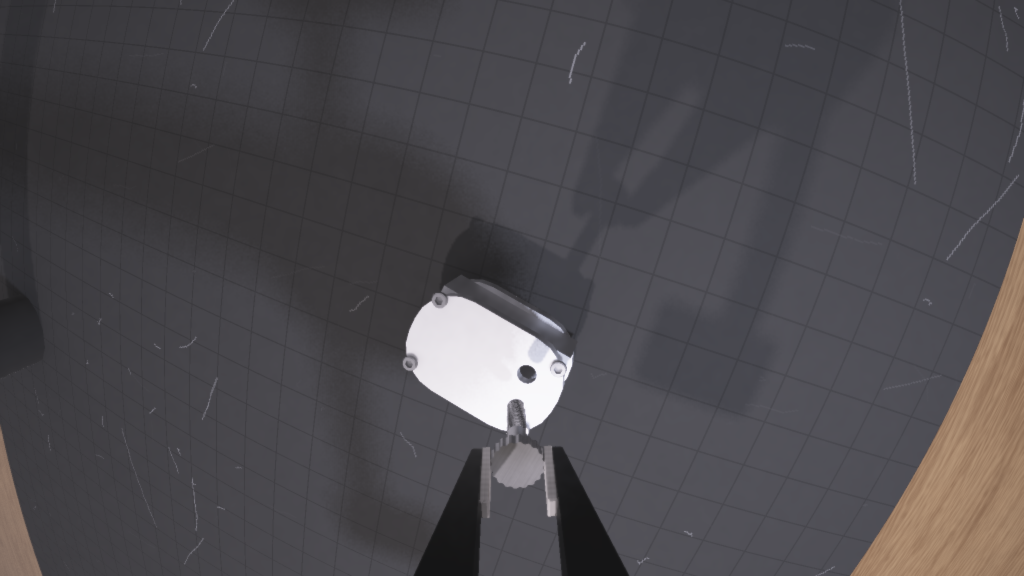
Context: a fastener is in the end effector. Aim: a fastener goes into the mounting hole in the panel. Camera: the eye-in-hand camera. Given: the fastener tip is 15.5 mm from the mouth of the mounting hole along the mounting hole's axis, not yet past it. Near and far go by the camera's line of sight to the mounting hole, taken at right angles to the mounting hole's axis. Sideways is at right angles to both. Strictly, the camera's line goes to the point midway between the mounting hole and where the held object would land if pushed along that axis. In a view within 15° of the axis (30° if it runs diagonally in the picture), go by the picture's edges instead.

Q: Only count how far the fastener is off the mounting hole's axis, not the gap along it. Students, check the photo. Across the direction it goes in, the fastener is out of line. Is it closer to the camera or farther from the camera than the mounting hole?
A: Farther

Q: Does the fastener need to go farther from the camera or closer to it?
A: Closer to the camera, by 5 mm.

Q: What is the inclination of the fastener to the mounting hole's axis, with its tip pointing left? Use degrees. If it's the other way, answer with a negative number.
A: 12

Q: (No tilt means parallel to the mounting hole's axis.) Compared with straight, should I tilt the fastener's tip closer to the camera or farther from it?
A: Closer to the camera.

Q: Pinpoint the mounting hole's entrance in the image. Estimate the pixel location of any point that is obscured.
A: (526, 374)

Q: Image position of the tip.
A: (516, 406)

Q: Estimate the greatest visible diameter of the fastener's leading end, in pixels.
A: 18 px

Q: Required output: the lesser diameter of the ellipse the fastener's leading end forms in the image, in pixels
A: 16 px

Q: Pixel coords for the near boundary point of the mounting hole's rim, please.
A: (531, 366)

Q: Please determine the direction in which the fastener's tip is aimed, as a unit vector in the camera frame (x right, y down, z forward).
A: [0.00, -0.22, 0.97]

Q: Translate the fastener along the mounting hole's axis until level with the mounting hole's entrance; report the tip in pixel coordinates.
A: (526, 387)

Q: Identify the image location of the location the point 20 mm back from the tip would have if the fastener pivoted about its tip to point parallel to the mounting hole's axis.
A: (500, 435)
